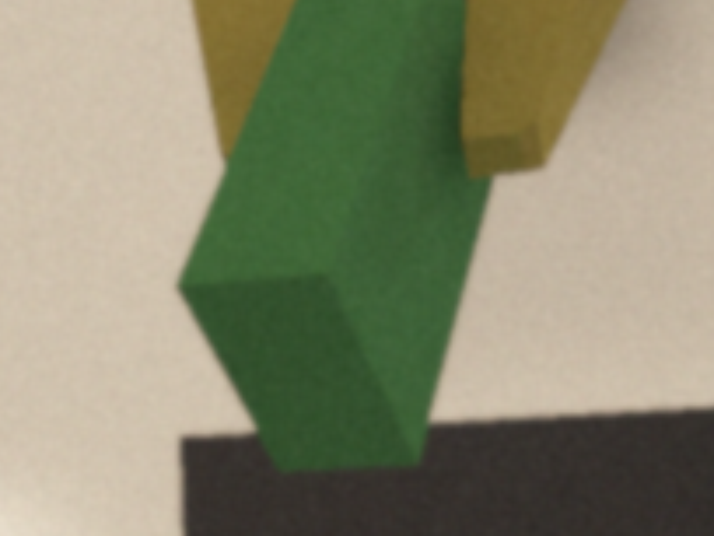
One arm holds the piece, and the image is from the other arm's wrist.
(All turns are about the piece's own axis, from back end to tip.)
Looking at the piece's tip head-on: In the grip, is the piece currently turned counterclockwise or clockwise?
Counterclockwise
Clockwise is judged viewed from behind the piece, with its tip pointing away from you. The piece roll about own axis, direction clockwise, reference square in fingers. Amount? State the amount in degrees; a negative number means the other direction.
7.3
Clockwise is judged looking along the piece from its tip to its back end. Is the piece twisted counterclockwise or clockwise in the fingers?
Counterclockwise
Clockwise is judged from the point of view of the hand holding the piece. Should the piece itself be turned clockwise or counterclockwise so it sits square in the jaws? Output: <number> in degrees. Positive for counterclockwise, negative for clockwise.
7.3
